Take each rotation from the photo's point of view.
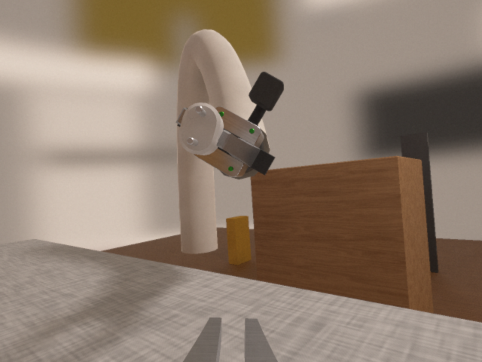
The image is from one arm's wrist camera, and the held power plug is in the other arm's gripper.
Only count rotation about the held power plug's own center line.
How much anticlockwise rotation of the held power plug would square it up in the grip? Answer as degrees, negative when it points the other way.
-14

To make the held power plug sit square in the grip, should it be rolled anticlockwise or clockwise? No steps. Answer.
Clockwise
